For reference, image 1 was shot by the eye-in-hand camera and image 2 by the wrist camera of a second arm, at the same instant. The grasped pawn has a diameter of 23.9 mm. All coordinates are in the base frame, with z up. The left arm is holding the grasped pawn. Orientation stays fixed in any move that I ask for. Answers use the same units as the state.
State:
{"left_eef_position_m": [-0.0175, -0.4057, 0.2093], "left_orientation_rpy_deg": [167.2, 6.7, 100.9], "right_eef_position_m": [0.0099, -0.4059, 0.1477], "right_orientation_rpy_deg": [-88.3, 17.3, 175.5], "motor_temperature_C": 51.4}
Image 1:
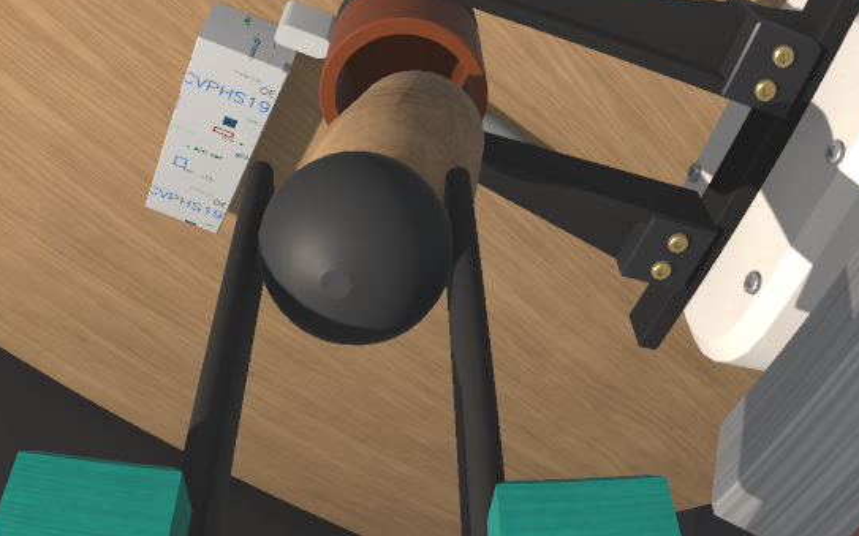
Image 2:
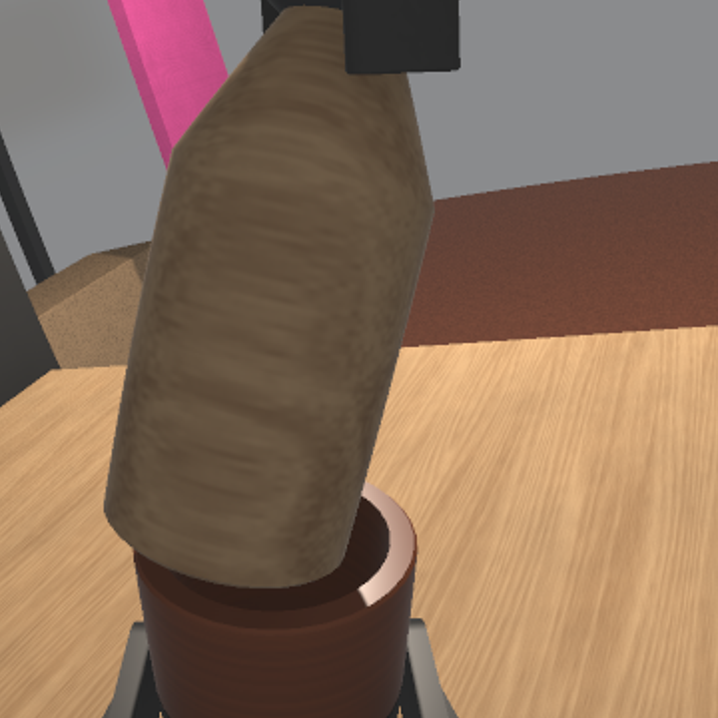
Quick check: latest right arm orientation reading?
[-88.3, 17.3, 175.5]
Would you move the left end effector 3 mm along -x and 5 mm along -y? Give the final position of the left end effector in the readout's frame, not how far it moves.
[-0.0205, -0.4107, 0.2093]
